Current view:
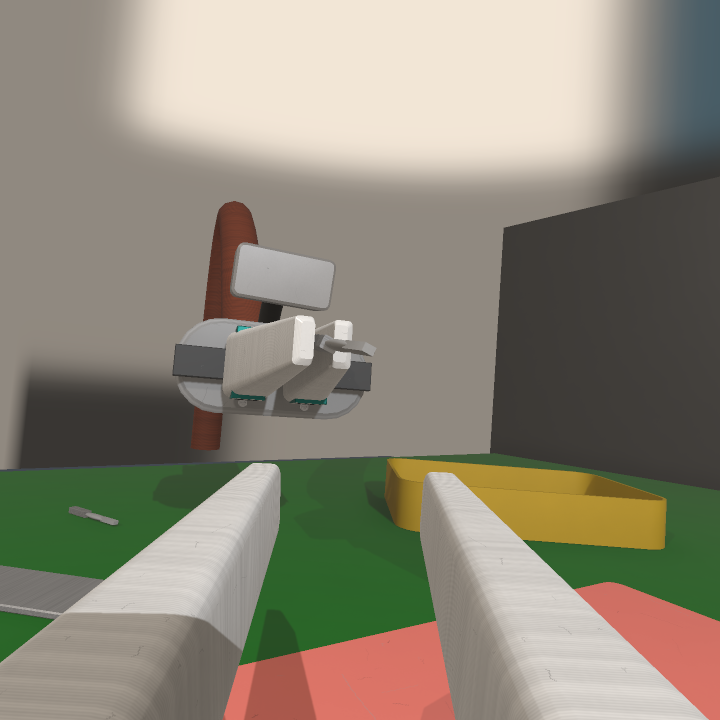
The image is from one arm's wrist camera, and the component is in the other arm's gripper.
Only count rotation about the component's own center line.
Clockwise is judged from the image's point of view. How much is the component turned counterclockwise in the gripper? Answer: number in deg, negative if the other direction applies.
-21.1
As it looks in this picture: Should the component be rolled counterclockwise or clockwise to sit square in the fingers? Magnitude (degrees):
21.1 degrees counterclockwise
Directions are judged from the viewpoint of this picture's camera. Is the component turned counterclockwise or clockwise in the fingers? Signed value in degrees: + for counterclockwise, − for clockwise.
-21.1
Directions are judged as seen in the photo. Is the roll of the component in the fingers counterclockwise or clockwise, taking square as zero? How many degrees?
21.1 degrees clockwise
